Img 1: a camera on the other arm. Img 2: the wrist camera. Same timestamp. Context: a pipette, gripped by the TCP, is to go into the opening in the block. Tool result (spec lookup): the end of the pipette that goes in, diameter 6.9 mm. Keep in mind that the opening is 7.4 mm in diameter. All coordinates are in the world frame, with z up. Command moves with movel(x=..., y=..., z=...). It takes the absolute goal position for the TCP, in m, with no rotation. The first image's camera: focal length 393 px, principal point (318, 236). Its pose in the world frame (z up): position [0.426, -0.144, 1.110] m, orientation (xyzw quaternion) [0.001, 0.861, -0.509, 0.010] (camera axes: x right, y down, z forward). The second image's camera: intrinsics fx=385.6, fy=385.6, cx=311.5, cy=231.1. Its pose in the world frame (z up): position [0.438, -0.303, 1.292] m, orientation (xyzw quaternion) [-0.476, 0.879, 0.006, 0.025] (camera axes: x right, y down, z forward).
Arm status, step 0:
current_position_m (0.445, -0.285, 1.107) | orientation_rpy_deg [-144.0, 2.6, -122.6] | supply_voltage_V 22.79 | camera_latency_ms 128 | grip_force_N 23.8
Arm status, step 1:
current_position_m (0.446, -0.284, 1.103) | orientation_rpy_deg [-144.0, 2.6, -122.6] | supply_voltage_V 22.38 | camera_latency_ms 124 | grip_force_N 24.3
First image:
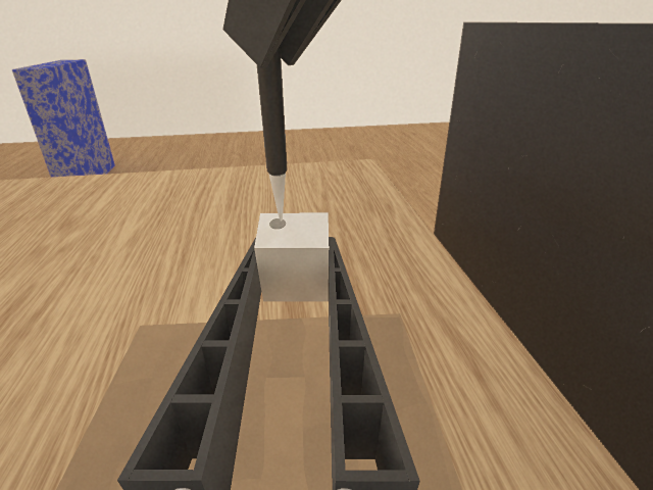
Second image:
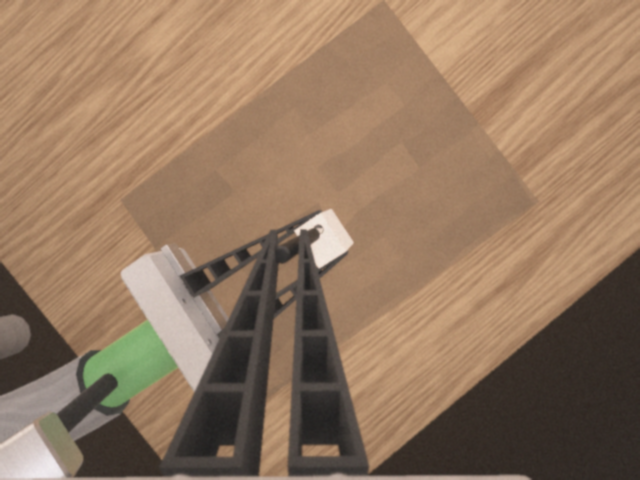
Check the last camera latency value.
124 ms
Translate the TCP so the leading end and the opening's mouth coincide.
movel(x=0.447, y=-0.282, z=1.102)
